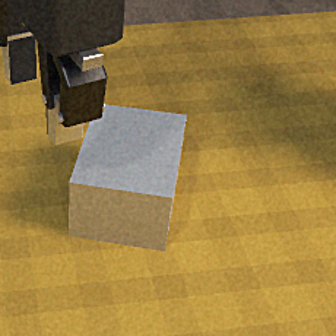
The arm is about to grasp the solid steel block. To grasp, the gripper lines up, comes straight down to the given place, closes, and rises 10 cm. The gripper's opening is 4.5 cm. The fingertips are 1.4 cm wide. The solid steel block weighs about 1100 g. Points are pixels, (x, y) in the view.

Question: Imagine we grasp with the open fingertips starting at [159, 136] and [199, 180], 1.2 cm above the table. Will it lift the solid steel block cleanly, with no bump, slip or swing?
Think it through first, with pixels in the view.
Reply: Way in: clear.
The fingers overlap it by 2.7 cm from their tips.
They meet a corner or a slope.
That's too steep for friction to hold.
Answer: No
